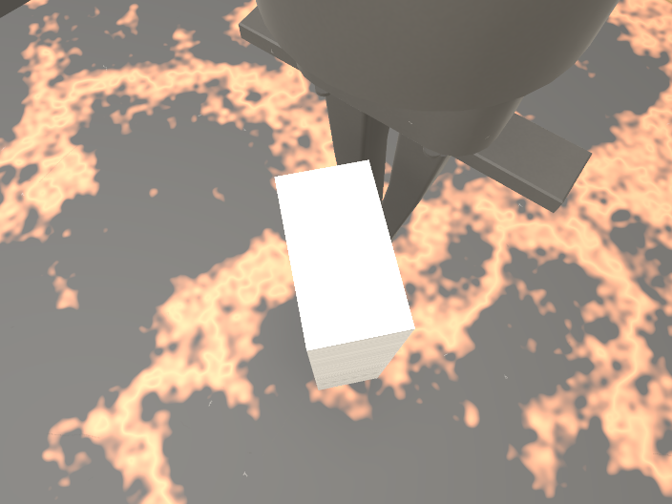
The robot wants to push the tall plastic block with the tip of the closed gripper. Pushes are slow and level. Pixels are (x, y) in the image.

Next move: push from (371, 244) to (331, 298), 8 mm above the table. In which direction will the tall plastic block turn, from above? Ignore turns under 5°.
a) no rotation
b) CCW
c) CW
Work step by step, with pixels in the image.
In the image, it goes mostly down.
The center of mass is at (337, 300). Projected to the push's height, it's at (336, 326).
The push's line passes left of the center of mass.
Pushing down, left of the center of mass, turns it counterclockwise.
Answer: b
